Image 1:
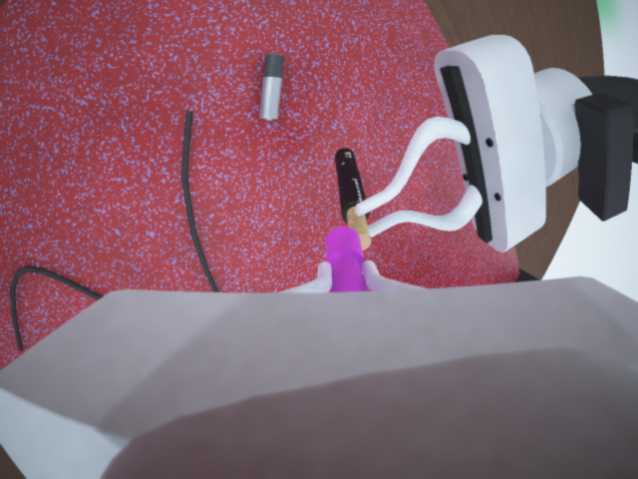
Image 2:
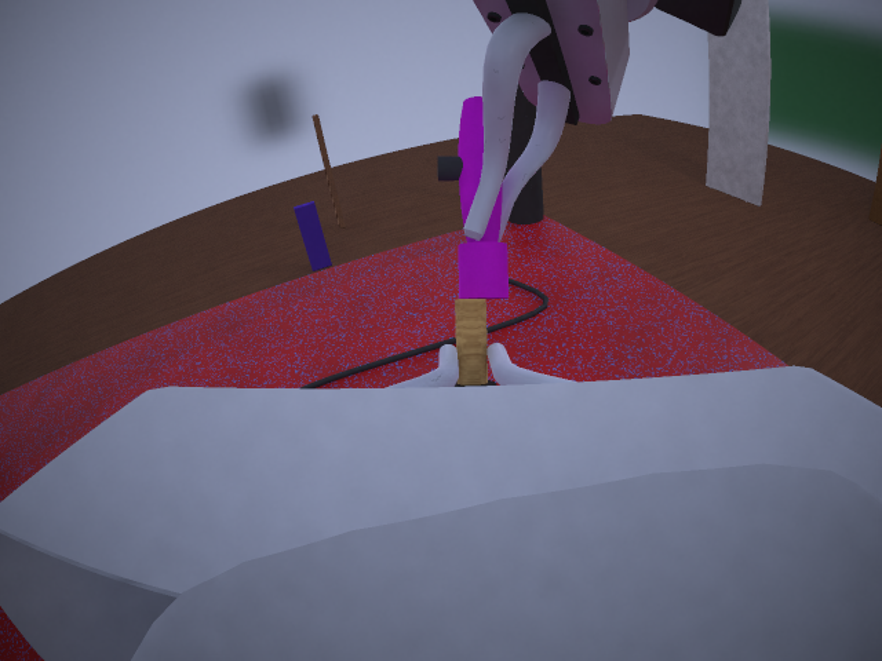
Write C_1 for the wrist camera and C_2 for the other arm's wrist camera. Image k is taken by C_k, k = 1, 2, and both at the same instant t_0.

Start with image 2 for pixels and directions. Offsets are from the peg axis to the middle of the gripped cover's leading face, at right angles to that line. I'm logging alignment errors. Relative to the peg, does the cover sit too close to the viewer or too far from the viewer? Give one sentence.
It sits too far from the viewer.

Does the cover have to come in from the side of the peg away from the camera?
Yes

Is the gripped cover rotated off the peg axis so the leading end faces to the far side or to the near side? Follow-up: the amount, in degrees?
Far side, 1°

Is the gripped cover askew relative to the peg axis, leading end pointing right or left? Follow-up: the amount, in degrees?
0°

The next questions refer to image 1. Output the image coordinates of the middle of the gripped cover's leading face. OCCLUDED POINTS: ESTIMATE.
(342, 240)

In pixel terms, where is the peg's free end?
(360, 242)

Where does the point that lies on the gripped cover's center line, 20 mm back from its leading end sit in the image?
(346, 267)

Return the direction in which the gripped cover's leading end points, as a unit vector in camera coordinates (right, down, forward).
[-0.01, -0.57, 0.82]

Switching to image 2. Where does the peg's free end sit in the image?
(470, 299)

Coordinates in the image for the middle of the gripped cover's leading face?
(483, 298)

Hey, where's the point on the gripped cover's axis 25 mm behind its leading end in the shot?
(482, 225)

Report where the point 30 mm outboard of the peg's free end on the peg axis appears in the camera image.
(467, 206)

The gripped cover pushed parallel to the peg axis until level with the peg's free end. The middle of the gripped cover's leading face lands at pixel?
(483, 299)

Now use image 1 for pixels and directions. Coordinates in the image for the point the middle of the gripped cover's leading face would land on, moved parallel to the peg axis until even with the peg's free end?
(342, 240)

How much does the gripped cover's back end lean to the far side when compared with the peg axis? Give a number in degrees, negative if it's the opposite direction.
-1
